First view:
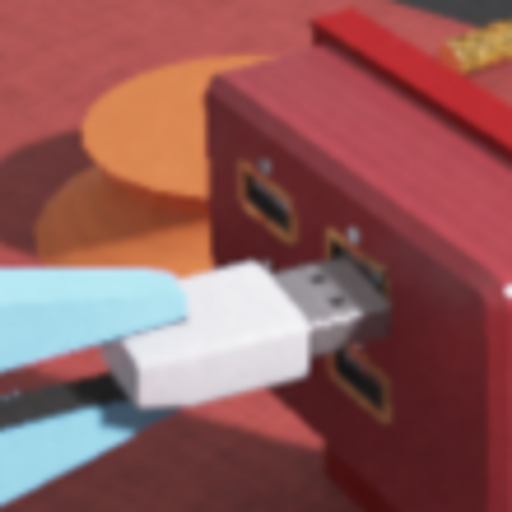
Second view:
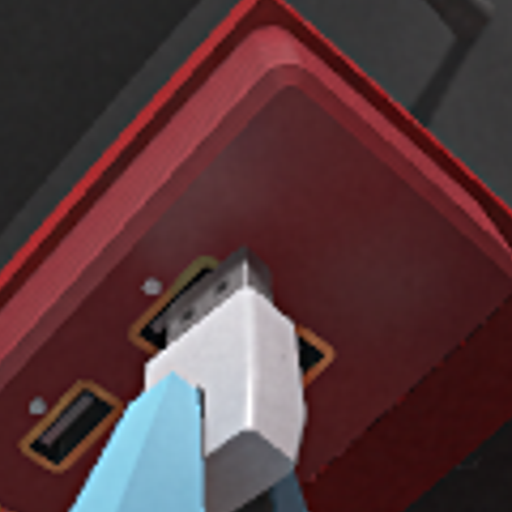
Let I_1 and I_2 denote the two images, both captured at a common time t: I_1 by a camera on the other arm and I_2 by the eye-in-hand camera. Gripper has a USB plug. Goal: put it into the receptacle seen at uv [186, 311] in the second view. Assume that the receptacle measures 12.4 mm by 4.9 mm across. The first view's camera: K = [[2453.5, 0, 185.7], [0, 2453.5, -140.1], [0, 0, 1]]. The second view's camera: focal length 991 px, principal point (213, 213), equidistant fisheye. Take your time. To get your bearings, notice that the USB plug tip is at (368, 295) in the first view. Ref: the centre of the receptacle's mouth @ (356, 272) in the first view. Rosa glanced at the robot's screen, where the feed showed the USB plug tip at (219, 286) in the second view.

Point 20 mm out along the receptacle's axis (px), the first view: (216, 316)
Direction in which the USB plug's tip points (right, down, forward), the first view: [0.91, -0.16, 0.37]
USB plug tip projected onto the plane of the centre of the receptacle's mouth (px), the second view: (218, 280)
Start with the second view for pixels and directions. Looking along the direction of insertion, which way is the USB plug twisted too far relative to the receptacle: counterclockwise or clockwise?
clockwise
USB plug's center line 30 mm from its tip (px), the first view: (143, 352)
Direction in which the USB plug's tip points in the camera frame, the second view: [0.00, -0.46, 0.89]
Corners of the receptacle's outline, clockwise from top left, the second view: (205, 263), (236, 287), (168, 356), (137, 334)
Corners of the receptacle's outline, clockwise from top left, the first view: (329, 235), (382, 275), (383, 311), (330, 269)
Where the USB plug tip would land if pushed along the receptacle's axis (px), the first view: (379, 292)
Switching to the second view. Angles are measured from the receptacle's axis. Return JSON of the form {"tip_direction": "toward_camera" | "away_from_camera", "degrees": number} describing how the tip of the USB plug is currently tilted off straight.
{"tip_direction": "toward_camera", "degrees": 2}
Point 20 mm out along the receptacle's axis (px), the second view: (193, 410)
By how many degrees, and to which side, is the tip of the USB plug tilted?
4° to the right
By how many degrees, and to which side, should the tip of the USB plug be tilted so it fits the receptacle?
4° to the left
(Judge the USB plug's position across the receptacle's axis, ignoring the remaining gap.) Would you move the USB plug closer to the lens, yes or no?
No
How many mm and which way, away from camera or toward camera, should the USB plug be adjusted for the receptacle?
3.7 mm away from the camera.
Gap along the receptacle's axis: 1.6 mm
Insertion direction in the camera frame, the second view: [-0.06, -0.42, 0.91]
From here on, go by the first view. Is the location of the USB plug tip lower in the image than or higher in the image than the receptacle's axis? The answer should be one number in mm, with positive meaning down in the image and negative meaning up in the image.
3.1
